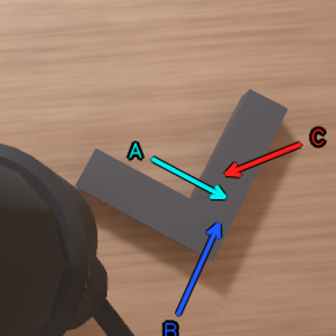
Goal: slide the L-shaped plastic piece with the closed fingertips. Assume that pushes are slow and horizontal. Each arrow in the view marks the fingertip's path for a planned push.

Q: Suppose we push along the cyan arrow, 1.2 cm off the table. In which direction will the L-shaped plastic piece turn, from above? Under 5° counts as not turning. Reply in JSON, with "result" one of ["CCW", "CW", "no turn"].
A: {"result": "no turn"}
